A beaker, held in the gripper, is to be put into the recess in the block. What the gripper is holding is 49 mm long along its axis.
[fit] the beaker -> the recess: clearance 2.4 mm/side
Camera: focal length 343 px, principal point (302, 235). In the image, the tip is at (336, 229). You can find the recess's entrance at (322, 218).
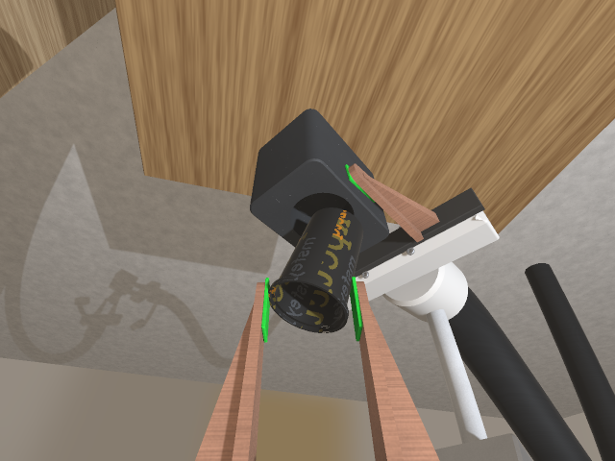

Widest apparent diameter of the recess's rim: 64 px
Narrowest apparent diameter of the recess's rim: 48 px
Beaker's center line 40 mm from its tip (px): (312, 291)
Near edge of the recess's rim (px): (318, 193)
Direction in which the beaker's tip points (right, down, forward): [0.31, -0.66, 0.69]
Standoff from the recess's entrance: 0.0046 m
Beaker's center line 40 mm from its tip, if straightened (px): (344, 295)
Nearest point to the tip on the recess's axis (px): (322, 224)
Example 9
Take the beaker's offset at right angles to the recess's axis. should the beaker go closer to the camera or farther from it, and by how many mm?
closer to the camera, 4.1 mm
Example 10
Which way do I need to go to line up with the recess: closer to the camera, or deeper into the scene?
Closer to the camera.
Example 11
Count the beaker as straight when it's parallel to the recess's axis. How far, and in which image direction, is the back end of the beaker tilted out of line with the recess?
19° to the left
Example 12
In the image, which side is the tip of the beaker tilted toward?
Right
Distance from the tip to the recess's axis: 0.0076 m
